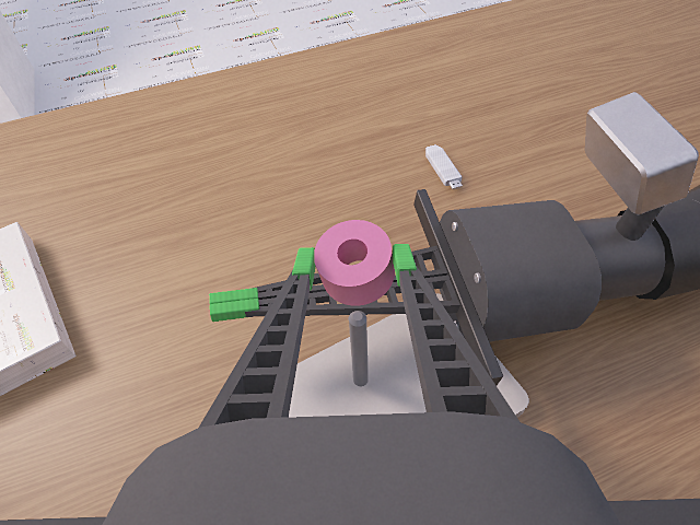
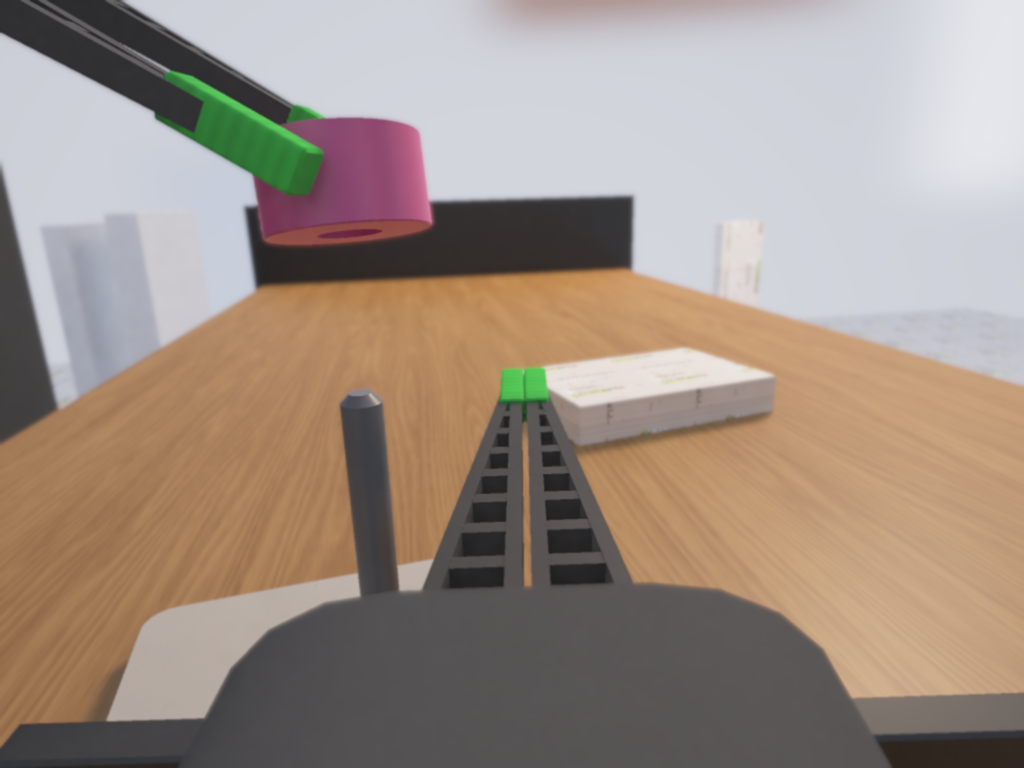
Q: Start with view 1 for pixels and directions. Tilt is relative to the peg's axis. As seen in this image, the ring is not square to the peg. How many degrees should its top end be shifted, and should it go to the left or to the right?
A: 6.8 degrees, to the right
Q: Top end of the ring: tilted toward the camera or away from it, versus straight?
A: Toward
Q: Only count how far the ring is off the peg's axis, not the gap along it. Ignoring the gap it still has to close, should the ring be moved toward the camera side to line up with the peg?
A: Yes
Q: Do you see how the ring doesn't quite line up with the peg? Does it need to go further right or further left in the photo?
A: It needs to go further left.
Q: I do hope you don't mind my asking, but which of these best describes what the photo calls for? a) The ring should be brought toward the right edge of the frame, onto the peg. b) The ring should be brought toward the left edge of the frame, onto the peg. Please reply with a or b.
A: b
